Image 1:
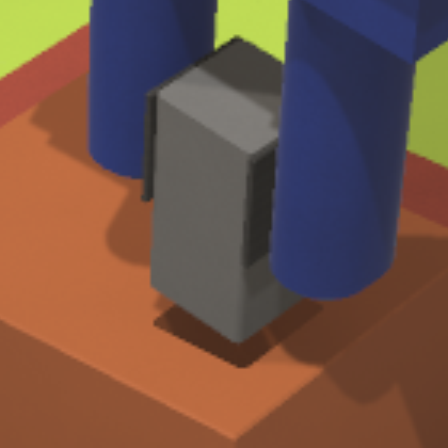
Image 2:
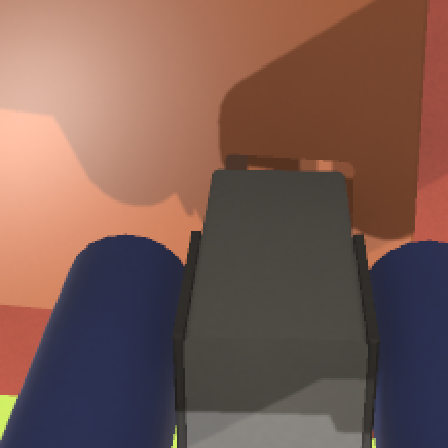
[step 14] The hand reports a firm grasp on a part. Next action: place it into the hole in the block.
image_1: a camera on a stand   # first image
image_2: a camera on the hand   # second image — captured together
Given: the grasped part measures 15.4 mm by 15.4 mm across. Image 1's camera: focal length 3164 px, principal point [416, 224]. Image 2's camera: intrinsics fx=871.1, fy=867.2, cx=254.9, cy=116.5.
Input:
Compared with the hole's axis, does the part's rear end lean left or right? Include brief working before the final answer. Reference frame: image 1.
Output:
Tip at [234, 284]
30 mm back along its center line: [246, 99]
If it were straight, that would be at [218, 84]
The difference has a component of 26.7 px right
At about 8.44 px/mm, that's 26.7 / 8.44 = 3.2 mm
Its rear end leans asin(3.2 / 30) = 6° that way, so its tip points left
Final answer: Right
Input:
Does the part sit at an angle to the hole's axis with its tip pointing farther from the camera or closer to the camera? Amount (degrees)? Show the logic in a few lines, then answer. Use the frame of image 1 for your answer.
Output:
If it were straight, the part would be seen about 53° from end-on
It's seen about 47° from end-on
Its rear end leans 53 - 47 = 6° closer to the camera, so its tip points farther from the camera
Final answer: 6° farther
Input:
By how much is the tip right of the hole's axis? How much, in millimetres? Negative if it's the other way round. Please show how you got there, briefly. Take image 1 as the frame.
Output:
Tip at [234, 284], hole at [238, 315]
Gap along the axis ≈ 4.2 mm
Pushed straight in, it lands at [236, 310]
Its miss has a component of 1.2 px left
Scale that way ≈ 8.0 px/mm
Offset = 1.2 / 8.0 = 0.2 mm
Final answer: -0.2
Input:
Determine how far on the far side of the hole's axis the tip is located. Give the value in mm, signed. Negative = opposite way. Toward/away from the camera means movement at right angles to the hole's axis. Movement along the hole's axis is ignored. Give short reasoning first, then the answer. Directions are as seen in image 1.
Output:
Image 1: tip at [234, 284], hole at [238, 315]
Image 2: tip at [277, 227], hole at [288, 214]
Let g be the gap along the axis, d the offset away from image 1's camera, and s the offset to the right in image 1
s ≈ -0.2 mm
In image 1 it looks 3.9 mm out along the axis: 0.79 g + 0.61 d = 3.9
In image 2 it looks 1.9 mm out along the axis: 0.52 g - 0.45 d - 0.73 s = 1.9
Solving: g = 4.2 mm, d = 1.0 mm
Final answer: 1.0
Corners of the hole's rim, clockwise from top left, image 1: [149, 323], [232, 262], [326, 307], [244, 370]
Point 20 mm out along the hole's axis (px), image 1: [227, 185]
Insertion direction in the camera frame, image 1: [0.03, 0.80, 0.59]
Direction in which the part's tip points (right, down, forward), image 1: [-0.09, 0.74, 0.66]
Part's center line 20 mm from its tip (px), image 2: [275, 333]
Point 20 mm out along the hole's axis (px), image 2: [260, 311]
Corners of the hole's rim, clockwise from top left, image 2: [224, 154], [354, 162], [351, 273], [228, 263]
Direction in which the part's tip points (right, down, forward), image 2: [0.03, -0.40, 0.91]
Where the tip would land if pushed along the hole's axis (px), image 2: [282, 210]
